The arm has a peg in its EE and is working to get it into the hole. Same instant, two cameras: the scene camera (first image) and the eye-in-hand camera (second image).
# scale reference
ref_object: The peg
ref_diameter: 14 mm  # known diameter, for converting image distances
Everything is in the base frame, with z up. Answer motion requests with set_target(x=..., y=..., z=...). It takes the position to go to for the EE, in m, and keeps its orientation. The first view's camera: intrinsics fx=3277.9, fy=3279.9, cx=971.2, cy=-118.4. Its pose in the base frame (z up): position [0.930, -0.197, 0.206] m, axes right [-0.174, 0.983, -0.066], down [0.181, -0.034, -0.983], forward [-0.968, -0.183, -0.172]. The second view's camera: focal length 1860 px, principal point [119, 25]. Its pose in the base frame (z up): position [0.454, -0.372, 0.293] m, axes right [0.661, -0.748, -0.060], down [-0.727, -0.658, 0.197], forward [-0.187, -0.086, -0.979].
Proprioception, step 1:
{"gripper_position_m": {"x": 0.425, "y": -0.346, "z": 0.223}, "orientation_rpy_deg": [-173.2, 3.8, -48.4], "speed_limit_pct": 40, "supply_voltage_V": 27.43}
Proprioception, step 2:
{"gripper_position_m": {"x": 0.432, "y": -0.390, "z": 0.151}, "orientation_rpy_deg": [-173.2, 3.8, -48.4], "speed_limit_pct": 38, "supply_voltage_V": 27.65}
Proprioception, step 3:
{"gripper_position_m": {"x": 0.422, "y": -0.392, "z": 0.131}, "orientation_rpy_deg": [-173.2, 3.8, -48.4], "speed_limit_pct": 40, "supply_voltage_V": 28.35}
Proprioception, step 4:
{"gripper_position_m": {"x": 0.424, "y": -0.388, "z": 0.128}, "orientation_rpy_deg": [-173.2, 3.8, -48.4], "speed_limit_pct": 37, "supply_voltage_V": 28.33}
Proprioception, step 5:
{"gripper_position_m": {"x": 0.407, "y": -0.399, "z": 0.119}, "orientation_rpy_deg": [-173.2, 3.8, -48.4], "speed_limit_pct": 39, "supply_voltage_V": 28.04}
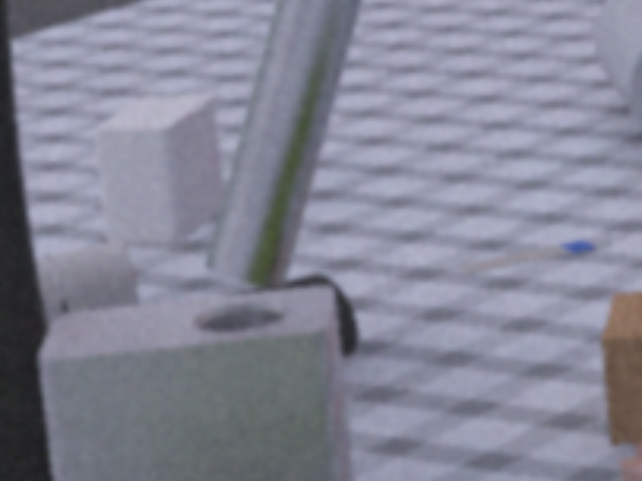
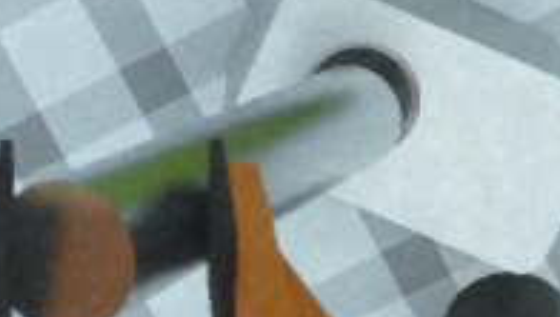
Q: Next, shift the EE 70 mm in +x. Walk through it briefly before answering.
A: Now at {"x": 0.407, "y": -0.399, "z": 0.119}
Move by {"x": 0.070, "y": 0.000, "z": 0.000}
x: 0.407 + 0.070 = 0.477
y: -0.399 + 0.000 = -0.399
z: 0.119 + 0.000 = 0.119
=> set_target(x=0.477, y=-0.399, z=0.119)
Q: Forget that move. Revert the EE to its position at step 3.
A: set_target(x=0.422, y=-0.392, z=0.131)
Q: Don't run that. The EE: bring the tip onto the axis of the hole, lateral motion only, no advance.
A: set_target(x=0.409, y=-0.400, z=0.119)
